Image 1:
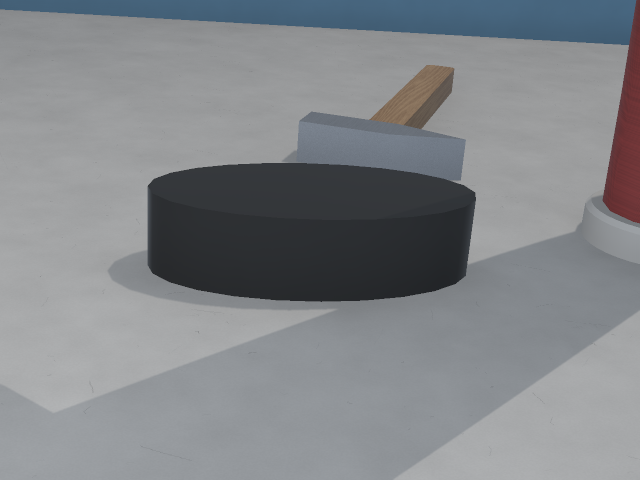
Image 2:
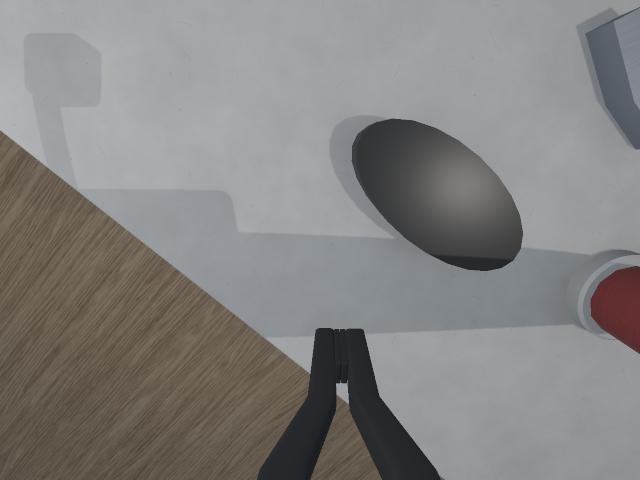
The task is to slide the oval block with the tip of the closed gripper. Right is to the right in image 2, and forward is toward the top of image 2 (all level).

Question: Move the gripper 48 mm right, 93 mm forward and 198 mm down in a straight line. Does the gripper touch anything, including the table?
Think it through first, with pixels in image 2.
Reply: Path of the gripper's tip: (339, 338) to (384, 123)
Height above the table: 205 mm to 6 mm
After 183 mm, a finger hits the oval block at (384, 150).
Answer: Yes.
